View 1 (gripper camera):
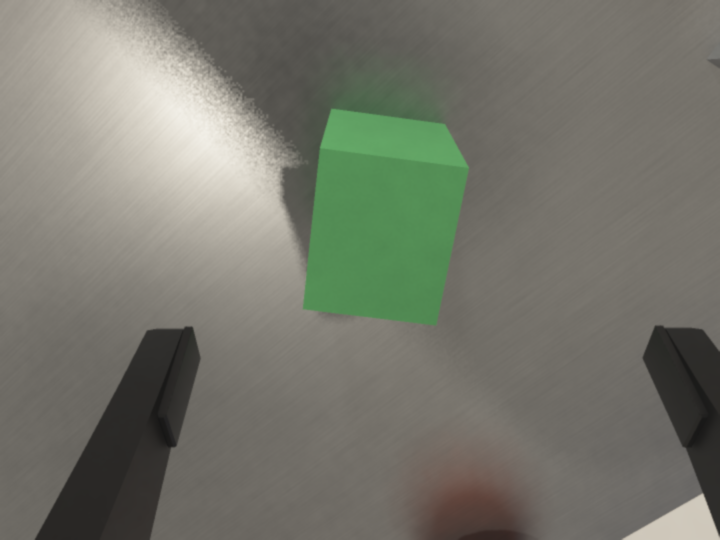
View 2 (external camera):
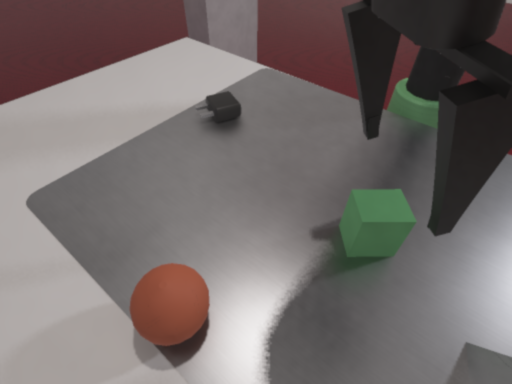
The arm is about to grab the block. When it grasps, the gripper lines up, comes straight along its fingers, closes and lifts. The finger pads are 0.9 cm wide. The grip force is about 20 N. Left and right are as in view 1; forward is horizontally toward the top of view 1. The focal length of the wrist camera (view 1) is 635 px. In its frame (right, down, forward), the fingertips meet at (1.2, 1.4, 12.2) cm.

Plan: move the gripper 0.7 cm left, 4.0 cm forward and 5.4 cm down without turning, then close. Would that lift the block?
No.
